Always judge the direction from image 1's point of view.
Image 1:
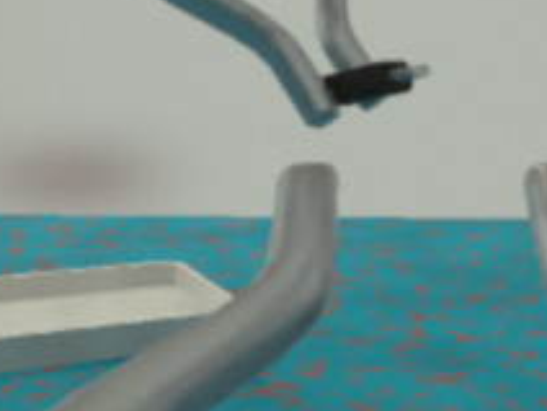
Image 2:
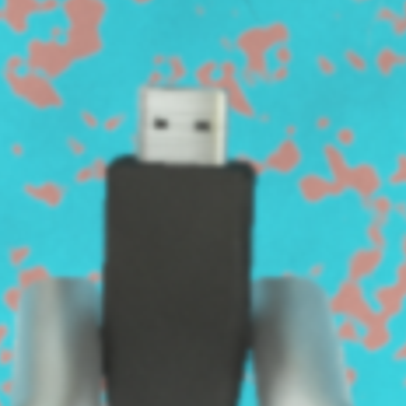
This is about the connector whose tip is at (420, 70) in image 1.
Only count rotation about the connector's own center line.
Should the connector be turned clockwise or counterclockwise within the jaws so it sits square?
counterclockwise
